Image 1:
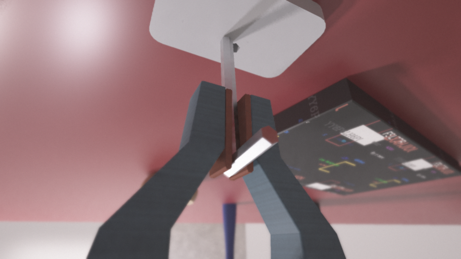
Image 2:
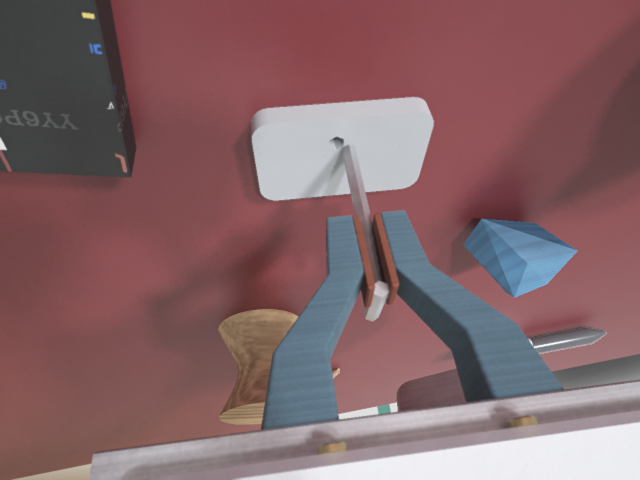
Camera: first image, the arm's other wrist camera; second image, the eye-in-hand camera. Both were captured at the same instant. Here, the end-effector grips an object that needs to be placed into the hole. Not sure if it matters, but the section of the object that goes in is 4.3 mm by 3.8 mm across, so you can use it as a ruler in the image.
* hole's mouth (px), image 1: [232, 48]
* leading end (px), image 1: [226, 40]
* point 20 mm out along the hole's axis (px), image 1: [233, 94]
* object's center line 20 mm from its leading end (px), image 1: [228, 84]
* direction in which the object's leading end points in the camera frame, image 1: [-0.04, -0.85, 0.52]
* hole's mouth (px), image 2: [336, 143]
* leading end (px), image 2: [348, 148]
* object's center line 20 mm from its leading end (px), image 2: [360, 203]
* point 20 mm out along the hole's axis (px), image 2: [347, 194]
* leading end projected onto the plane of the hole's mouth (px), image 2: [348, 147]
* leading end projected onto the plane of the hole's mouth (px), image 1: [226, 40]
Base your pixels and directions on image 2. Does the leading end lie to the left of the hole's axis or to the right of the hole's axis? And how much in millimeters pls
3.1 mm right
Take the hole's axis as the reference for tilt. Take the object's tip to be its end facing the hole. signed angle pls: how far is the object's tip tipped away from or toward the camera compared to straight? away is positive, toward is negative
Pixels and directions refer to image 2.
-5°
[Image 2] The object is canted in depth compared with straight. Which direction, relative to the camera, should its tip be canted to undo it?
Away from the camera
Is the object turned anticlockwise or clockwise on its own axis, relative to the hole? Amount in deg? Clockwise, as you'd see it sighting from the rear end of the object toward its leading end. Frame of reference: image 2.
0°
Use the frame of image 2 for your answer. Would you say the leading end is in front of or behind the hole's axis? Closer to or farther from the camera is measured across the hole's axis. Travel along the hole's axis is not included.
behind
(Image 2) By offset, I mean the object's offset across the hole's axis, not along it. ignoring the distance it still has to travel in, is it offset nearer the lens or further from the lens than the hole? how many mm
further from the lens, 3.0 mm
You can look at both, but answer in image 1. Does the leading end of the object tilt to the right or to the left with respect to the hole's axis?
left
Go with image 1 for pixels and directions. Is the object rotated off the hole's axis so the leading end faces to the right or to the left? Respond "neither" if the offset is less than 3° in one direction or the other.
neither
